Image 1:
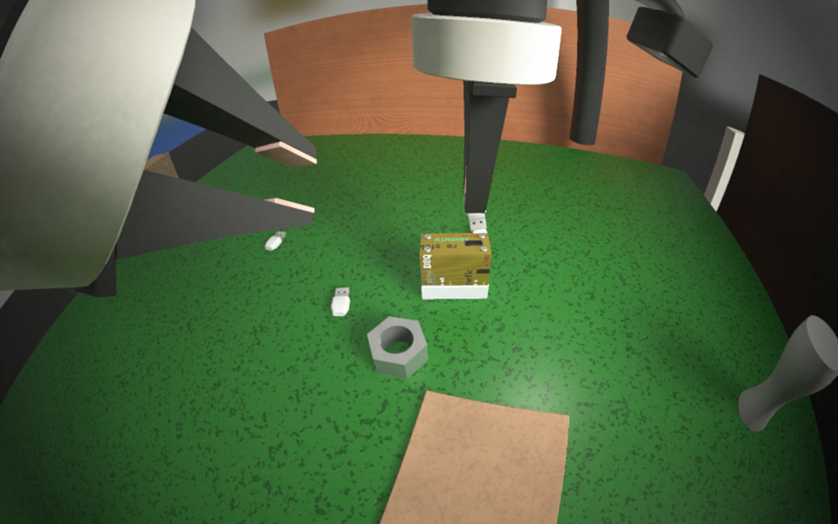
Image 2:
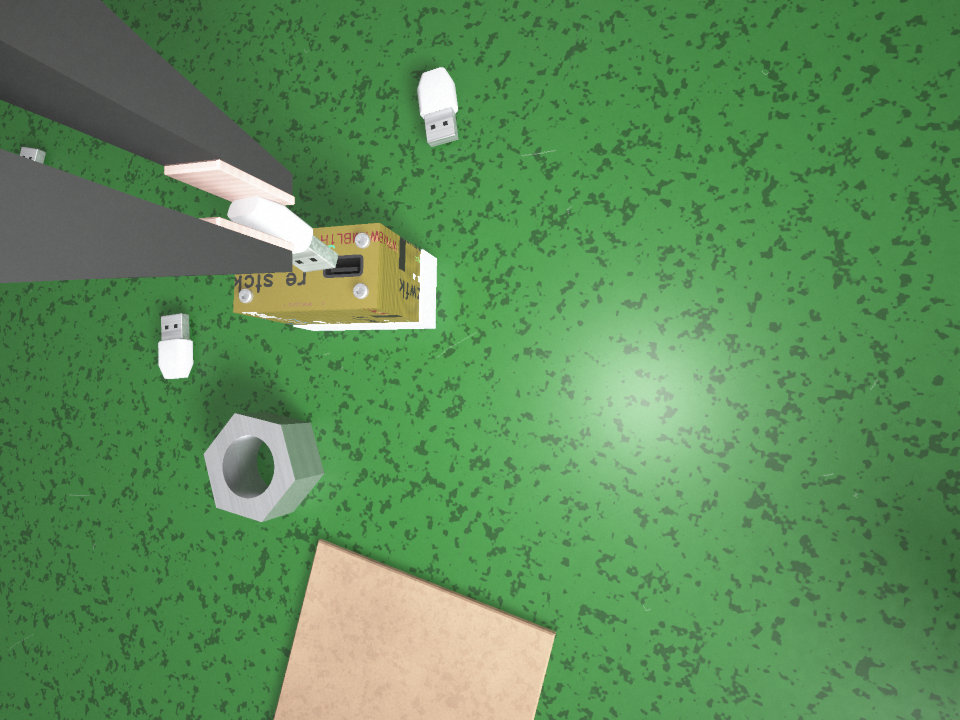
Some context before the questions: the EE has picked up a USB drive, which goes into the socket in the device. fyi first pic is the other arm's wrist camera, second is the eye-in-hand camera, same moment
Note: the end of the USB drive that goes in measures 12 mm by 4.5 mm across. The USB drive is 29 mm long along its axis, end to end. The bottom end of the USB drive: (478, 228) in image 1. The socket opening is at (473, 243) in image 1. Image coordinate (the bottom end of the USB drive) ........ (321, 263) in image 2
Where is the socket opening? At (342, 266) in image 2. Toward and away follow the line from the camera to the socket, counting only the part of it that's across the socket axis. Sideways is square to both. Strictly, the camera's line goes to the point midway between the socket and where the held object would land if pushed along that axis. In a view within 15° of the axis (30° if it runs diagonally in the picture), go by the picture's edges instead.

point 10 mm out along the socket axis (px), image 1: (474, 232)
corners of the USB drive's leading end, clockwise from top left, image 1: (470, 229), (486, 226), (486, 228), (470, 231)
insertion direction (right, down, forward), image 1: [0.06, 0.75, 0.66]
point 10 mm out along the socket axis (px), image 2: (325, 258)
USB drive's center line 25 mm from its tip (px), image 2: (255, 215)
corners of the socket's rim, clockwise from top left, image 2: (326, 259), (360, 257), (360, 273), (325, 275)
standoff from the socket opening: 16.1 mm
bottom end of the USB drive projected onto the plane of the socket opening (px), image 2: (350, 275)
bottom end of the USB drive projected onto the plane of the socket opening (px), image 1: (477, 245)

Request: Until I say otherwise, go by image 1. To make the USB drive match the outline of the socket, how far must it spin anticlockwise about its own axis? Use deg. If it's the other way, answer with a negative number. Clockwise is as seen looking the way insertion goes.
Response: 0

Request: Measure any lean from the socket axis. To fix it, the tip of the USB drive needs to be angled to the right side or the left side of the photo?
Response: It needs to be angled to the left side.

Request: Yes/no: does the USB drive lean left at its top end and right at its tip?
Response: yes

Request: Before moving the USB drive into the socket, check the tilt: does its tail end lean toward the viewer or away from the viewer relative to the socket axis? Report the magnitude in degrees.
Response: away, 15°

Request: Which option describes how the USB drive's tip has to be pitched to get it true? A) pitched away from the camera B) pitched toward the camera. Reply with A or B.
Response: A

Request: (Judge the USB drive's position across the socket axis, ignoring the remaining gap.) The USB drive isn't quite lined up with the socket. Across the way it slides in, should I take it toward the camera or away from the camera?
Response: away
